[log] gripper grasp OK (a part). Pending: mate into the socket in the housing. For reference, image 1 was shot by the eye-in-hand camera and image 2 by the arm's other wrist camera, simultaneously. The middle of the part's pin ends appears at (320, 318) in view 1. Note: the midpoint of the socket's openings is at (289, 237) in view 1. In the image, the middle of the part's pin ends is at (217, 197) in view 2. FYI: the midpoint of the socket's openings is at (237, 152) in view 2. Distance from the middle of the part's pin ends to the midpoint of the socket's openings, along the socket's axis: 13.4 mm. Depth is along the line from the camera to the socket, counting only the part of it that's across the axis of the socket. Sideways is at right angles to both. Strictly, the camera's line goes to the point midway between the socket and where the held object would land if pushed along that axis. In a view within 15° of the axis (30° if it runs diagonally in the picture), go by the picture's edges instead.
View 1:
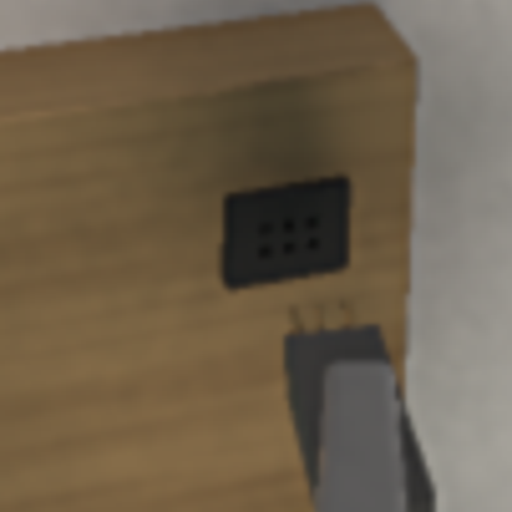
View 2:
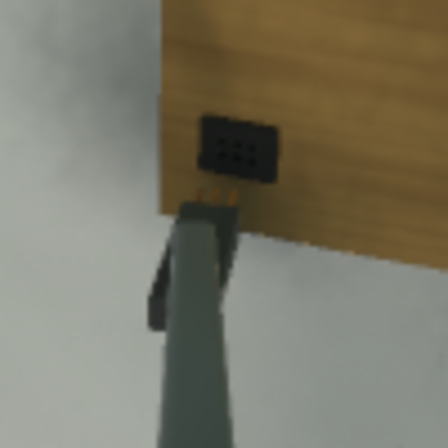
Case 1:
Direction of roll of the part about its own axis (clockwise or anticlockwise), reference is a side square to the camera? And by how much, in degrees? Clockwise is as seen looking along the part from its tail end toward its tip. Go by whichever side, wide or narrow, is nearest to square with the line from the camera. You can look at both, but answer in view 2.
Hard to tell from this view: somewhere between 8° anticlockwise and 44° anticlockwise. A closer look or another angle would help.

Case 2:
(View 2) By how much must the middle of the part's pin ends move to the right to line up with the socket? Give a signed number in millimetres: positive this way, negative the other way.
-0.9

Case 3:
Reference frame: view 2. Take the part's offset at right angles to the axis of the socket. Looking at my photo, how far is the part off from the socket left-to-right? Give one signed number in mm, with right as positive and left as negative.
+0.9 mm

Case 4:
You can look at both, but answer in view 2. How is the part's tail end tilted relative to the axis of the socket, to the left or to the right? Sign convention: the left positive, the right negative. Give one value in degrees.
-7

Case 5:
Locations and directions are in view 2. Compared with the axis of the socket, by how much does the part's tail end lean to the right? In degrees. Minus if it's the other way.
7

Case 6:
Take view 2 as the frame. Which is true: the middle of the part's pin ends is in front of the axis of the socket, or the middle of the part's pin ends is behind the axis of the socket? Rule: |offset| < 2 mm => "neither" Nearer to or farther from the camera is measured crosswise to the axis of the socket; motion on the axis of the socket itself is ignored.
neither
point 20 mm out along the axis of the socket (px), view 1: (353, 358)
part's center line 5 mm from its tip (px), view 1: (330, 351)
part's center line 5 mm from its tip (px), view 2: (211, 216)
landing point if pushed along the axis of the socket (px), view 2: (243, 152)
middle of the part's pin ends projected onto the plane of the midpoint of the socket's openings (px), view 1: (279, 239)

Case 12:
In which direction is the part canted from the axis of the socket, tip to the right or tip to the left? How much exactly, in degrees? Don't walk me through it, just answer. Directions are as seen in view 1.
right, 7°
